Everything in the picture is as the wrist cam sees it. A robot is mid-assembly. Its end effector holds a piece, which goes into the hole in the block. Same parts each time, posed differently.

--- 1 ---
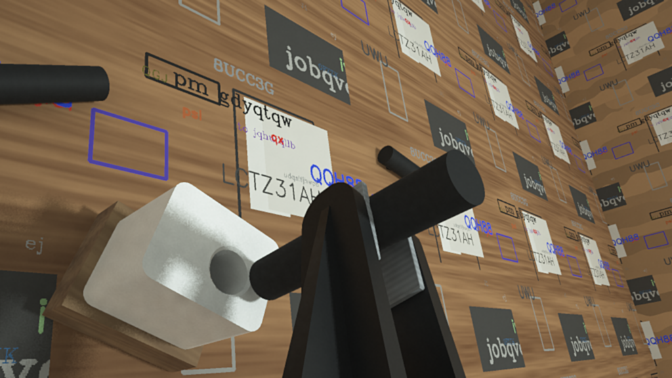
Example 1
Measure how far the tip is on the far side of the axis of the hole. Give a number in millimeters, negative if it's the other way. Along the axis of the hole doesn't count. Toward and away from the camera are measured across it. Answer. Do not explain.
+8.1

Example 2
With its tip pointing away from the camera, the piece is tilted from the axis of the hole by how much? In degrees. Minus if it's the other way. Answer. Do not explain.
+4

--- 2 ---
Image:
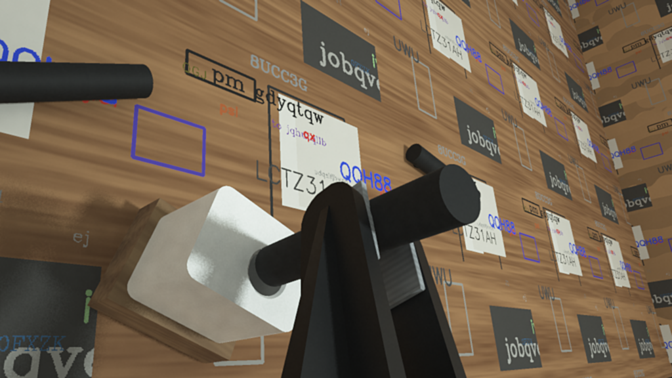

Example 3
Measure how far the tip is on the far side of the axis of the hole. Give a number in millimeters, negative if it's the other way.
+1.3

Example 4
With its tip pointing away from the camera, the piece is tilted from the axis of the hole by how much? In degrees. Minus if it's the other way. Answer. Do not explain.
+8

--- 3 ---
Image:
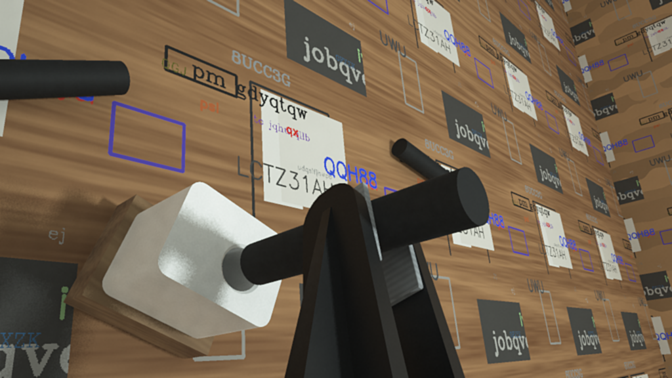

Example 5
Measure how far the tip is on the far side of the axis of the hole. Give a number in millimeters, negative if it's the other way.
0.0

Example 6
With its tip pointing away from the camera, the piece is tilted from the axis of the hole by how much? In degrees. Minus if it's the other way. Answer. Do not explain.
0

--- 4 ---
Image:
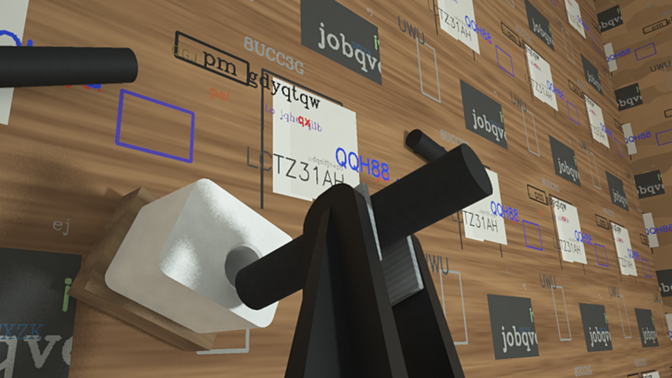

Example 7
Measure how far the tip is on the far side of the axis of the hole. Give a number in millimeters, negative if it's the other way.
-5.0

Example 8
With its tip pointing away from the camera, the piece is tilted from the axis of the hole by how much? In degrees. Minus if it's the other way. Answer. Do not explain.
-10

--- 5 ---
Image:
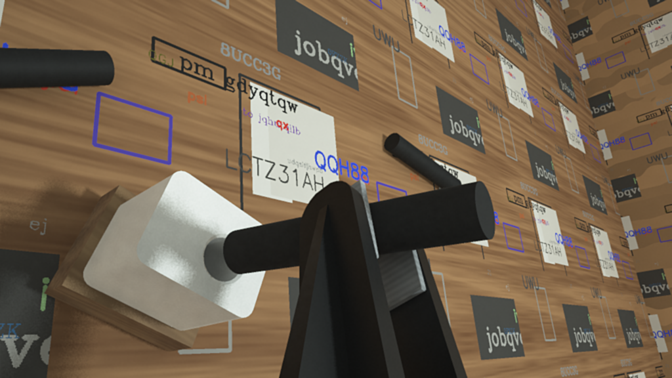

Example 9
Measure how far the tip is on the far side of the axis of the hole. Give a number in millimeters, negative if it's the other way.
-2.0

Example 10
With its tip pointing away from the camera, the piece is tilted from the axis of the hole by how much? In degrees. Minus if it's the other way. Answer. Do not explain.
-8

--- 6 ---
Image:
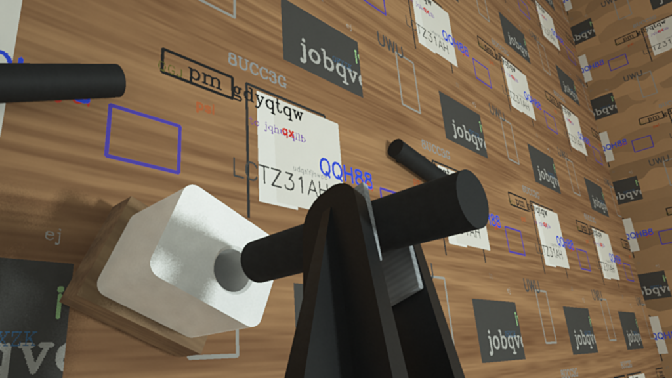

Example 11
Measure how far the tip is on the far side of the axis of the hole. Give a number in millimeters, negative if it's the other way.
+0.3

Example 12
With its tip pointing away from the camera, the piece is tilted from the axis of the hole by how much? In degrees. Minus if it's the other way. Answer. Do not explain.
0
